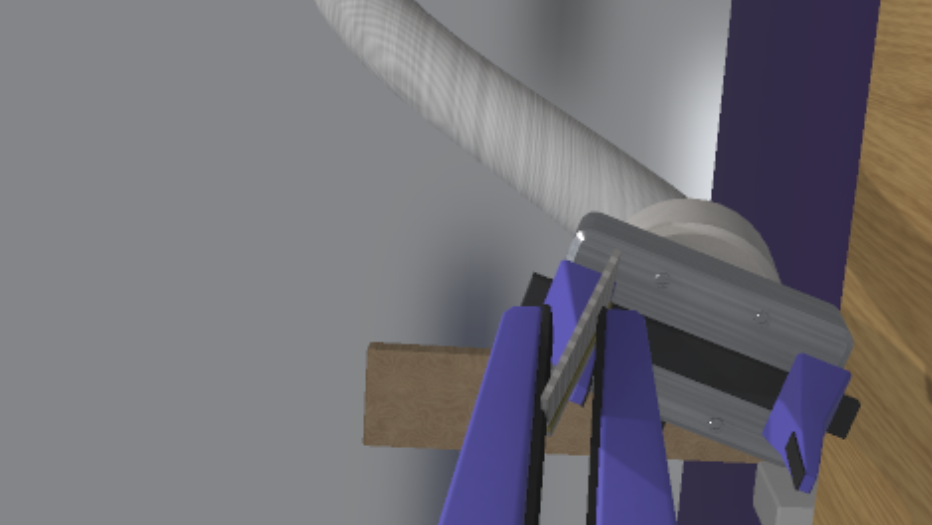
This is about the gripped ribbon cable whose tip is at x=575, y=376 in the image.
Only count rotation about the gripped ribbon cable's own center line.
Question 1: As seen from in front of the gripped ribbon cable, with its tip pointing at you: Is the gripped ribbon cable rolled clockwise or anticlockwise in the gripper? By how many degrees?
anticlockwise, 24°
